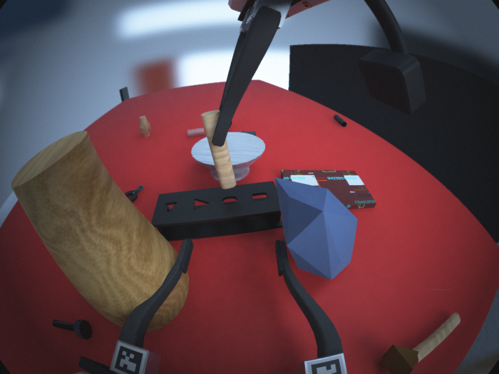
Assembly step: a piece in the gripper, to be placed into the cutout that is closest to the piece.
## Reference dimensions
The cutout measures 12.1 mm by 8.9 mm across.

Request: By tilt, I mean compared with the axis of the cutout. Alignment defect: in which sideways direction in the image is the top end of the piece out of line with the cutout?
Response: Left
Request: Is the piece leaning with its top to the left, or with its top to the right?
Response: Top to the left
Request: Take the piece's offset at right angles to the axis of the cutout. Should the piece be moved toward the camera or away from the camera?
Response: toward the camera
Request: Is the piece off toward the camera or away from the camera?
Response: away from the camera
